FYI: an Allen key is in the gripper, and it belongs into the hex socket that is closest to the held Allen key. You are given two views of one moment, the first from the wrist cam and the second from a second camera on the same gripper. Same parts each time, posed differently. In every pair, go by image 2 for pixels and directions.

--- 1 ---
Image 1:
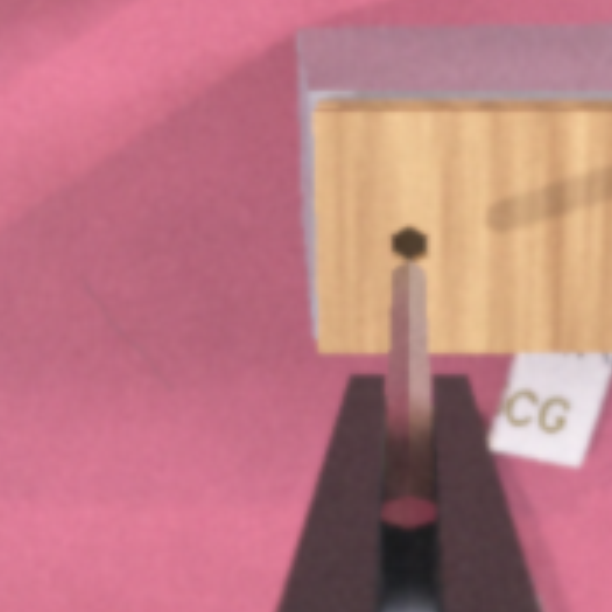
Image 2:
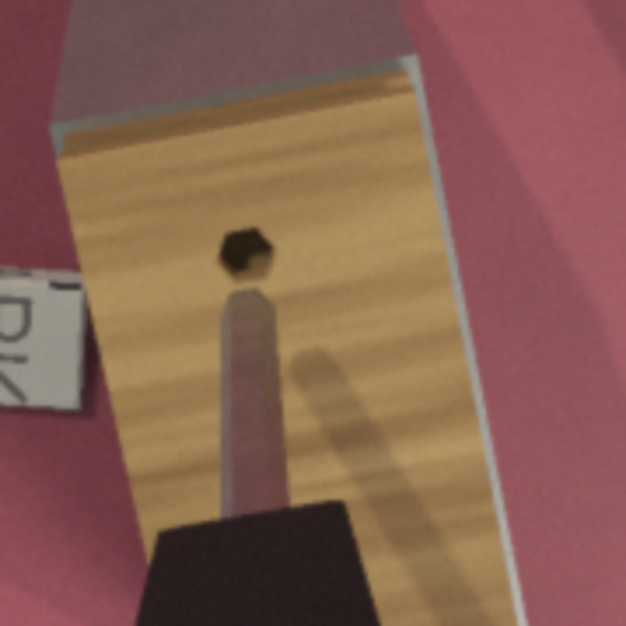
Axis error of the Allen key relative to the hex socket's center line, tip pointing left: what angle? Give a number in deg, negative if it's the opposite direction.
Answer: 0

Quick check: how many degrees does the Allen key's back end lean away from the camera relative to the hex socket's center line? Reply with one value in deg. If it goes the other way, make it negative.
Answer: 0

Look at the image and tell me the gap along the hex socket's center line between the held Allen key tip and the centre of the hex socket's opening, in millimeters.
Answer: 12.4 mm

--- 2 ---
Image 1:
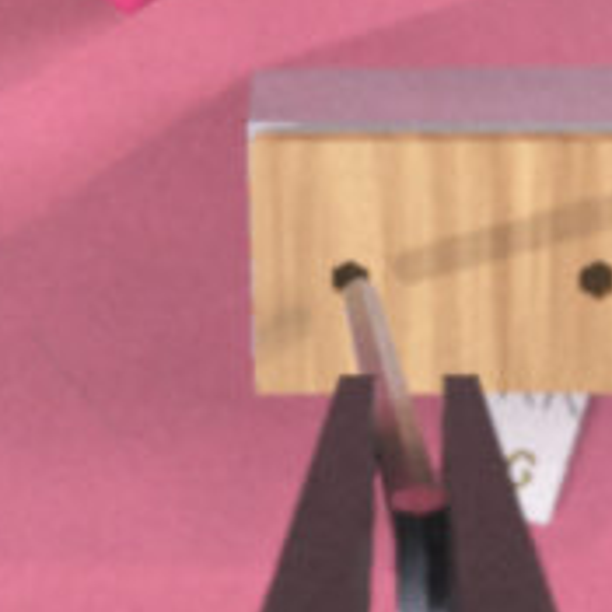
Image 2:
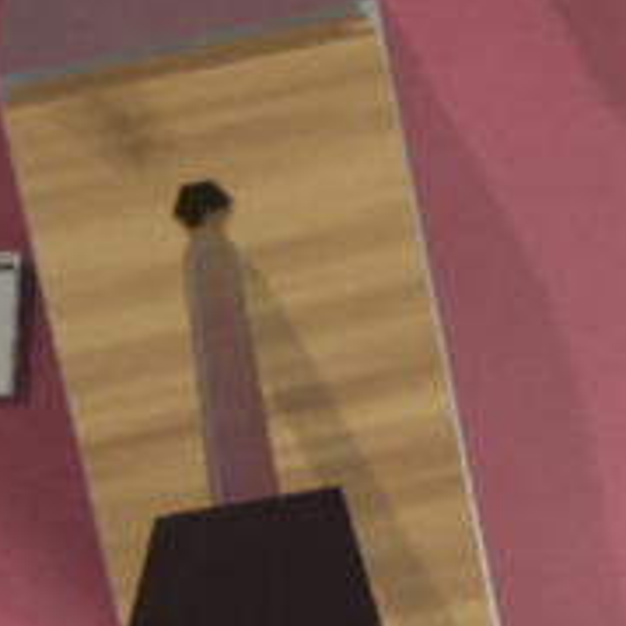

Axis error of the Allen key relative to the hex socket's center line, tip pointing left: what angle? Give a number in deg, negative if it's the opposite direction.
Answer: 0

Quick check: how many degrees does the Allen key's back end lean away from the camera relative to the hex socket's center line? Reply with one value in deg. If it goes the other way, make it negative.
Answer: 6

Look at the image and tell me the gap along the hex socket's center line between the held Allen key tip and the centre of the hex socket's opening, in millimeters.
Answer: 5.9 mm

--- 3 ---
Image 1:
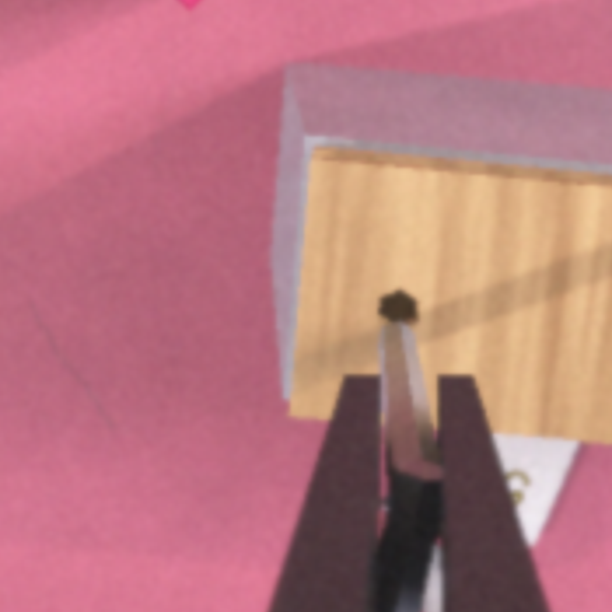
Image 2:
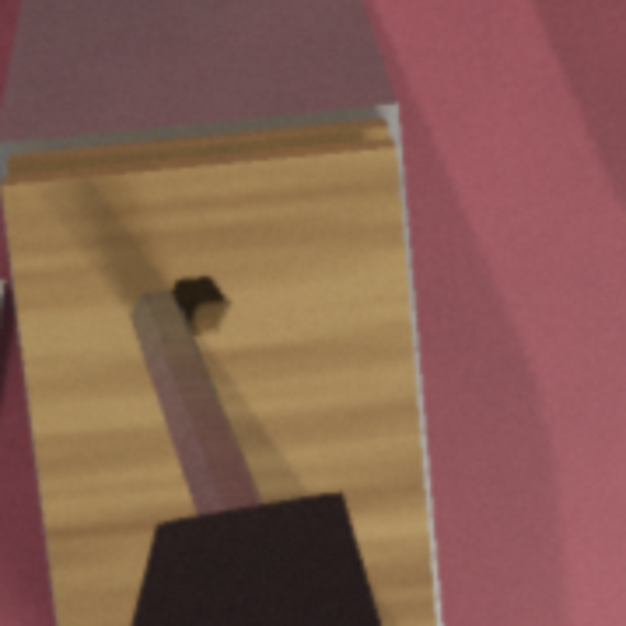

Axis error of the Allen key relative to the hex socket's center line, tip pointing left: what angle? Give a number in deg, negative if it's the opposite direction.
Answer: 9

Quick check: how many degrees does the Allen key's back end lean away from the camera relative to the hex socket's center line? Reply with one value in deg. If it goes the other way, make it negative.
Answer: -1

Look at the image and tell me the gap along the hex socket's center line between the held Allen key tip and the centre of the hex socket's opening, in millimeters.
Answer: 0.4 mm

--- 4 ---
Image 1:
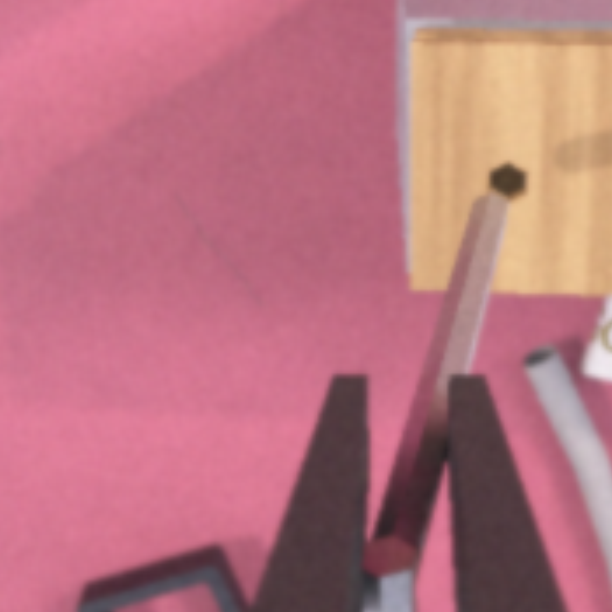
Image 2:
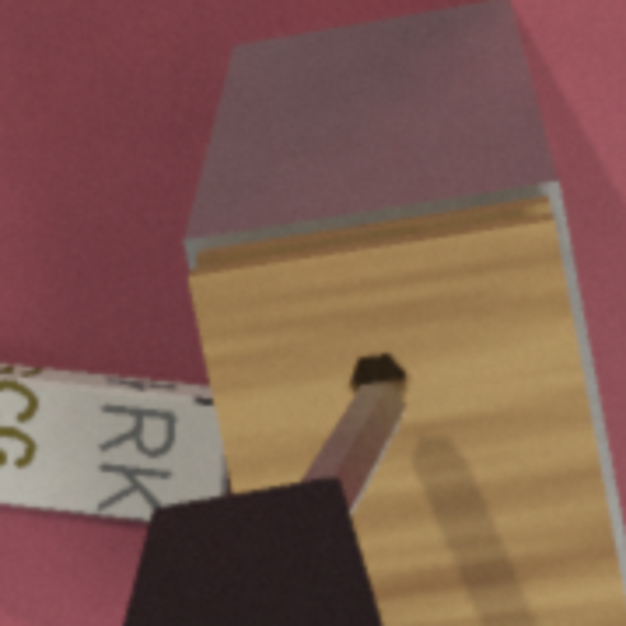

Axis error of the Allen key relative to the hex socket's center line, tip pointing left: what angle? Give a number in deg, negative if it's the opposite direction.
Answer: -9

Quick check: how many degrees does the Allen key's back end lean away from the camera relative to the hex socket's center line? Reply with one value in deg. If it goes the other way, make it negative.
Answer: -4

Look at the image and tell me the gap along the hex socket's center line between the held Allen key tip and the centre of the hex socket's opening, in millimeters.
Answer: 10.3 mm
